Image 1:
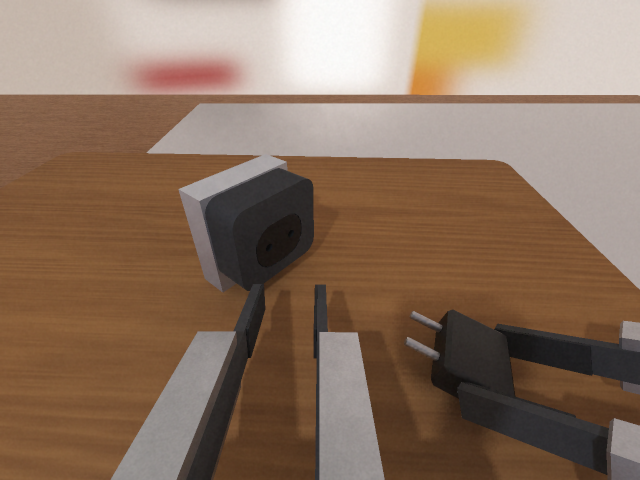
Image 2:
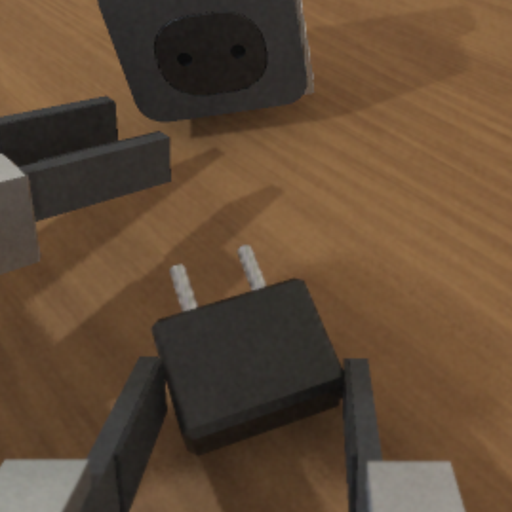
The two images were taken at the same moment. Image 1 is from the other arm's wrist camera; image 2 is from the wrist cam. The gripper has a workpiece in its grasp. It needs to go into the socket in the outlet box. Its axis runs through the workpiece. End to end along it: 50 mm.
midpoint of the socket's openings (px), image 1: (280,240)
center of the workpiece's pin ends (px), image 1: (408,326)
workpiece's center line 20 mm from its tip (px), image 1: (445,345)
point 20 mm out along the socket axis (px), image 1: (304,253)
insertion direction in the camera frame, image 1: [-0.77, -0.39, 0.51]
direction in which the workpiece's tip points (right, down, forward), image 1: [-0.89, -0.43, 0.15]
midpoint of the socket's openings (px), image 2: (211,55)
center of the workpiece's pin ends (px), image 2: (210,258)
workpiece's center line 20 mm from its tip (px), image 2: (232,319)
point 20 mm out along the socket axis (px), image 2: (208,85)
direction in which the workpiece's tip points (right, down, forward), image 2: [-0.36, -0.80, 0.48]
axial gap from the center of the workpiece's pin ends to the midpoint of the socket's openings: 89.1 mm
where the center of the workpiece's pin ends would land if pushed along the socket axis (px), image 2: (223,85)
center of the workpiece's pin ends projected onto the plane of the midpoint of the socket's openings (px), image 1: (283,254)

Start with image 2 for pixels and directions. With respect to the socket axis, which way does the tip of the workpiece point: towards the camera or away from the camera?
towards

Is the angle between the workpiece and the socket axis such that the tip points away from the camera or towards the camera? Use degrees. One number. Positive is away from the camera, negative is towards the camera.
-9.6

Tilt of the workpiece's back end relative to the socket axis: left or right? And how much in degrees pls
19.9 deg right

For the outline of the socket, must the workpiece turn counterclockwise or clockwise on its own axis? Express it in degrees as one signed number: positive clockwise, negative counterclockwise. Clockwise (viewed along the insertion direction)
-7.5

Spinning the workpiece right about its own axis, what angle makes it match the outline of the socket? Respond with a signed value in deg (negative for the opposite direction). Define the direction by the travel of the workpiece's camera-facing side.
-7.5

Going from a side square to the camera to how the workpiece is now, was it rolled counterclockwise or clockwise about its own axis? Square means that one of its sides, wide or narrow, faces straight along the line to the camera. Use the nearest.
clockwise

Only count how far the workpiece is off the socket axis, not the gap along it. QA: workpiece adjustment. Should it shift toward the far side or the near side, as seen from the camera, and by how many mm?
Near side, 11.3 mm

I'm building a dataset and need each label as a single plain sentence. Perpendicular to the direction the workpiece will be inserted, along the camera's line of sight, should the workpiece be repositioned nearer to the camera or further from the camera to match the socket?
It should be repositioned nearer to the camera.
